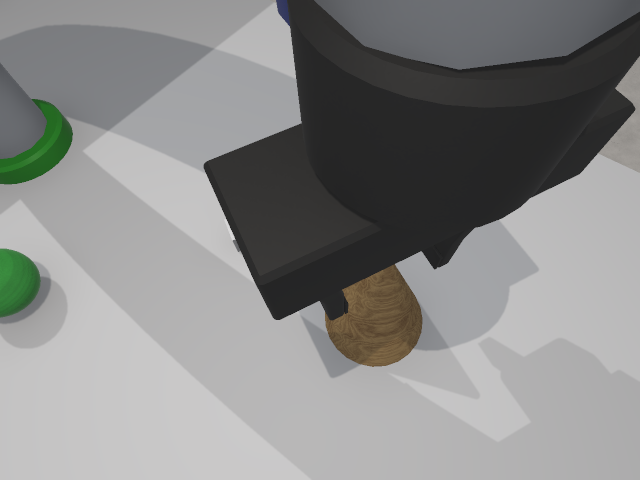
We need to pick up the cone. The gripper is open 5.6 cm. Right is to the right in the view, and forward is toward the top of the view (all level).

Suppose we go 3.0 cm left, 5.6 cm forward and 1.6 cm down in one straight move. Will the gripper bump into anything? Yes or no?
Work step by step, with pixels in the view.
Path of the gripper's tip: [384, 279] to [331, 211]
Height above the table: 7.5 cm to 5.8 cm
Nothing is in the way.
Answer: No
